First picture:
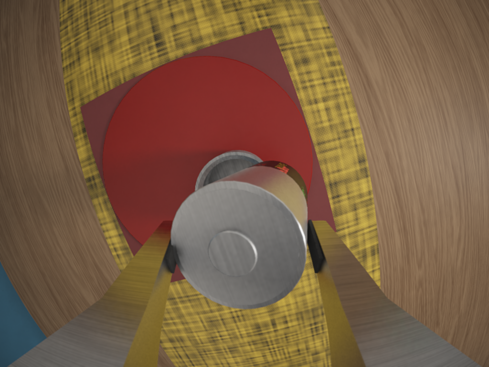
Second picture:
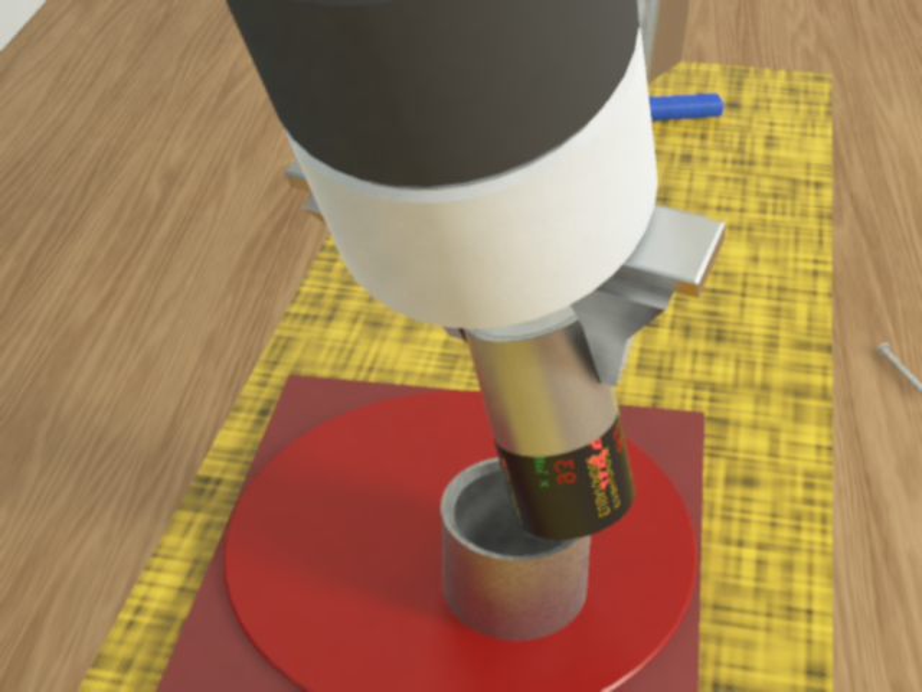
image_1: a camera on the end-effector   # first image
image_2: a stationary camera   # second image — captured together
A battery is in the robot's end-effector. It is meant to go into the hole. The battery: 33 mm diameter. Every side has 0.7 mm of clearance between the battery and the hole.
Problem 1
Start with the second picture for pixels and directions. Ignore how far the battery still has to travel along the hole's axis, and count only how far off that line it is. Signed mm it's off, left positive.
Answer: -15 mm
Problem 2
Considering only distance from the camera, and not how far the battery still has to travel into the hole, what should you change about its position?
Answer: Move it farther from the camera
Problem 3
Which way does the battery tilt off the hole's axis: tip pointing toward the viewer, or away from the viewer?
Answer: Toward
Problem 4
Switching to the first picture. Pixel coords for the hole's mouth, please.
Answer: [236, 193]
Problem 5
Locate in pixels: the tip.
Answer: [271, 196]
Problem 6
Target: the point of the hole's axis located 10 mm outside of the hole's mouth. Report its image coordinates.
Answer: [235, 198]
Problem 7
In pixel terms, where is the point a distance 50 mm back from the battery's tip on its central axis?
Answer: [244, 235]
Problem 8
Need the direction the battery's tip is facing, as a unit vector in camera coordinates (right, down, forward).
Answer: [0.25, -0.16, 0.96]
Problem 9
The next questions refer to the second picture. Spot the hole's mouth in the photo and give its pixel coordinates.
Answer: [516, 506]
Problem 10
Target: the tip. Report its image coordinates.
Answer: [573, 500]
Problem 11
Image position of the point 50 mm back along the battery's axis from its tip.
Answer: [535, 342]
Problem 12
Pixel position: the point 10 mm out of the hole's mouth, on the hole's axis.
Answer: [516, 478]
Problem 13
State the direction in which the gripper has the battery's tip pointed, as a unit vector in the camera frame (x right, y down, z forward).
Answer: [0.23, 0.84, 0.49]
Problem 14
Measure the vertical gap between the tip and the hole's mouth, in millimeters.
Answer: 8 mm
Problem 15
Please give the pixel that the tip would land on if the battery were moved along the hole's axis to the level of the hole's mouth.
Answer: [572, 524]
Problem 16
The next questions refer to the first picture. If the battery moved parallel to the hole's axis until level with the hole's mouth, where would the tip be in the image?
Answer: [269, 192]
